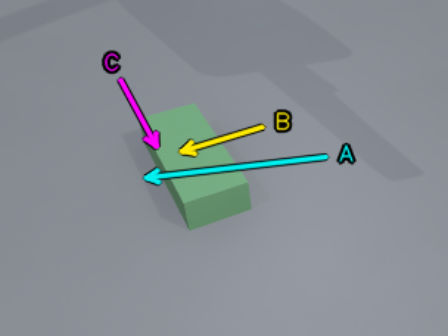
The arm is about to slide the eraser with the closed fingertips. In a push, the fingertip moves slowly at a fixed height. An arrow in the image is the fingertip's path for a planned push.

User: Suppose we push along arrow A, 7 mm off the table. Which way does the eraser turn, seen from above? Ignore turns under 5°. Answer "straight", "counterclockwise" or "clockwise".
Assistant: clockwise
